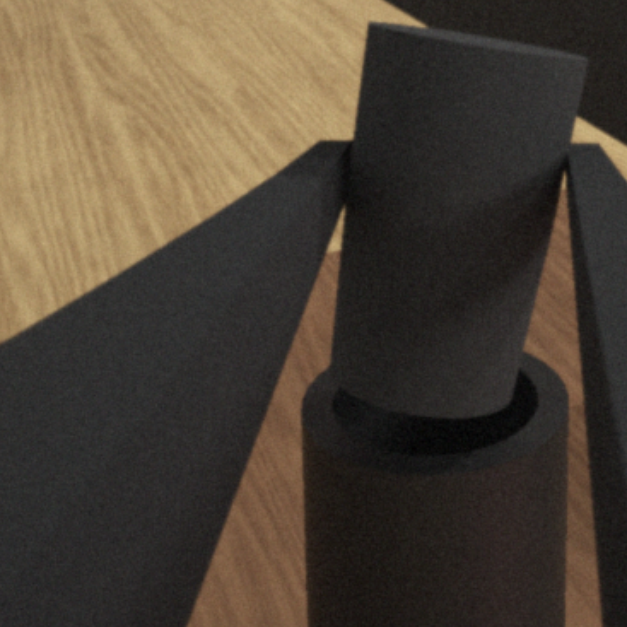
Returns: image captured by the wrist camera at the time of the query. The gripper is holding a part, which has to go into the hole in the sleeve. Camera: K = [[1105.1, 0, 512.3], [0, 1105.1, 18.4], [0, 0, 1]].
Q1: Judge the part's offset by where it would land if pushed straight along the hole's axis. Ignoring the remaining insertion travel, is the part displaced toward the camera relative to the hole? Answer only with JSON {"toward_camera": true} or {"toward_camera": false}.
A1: {"toward_camera": true}

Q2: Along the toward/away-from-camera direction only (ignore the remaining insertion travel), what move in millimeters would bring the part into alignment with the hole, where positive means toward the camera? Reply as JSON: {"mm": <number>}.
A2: {"mm": -5}

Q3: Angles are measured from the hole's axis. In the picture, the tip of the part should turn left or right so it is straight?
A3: right

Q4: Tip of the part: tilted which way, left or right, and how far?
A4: 10.0° to the left

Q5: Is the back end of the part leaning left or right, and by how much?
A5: Right, 10.0°

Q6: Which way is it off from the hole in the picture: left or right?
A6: Left

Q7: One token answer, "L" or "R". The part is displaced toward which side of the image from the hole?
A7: L

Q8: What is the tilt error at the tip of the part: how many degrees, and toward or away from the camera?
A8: 8.5° toward the camera
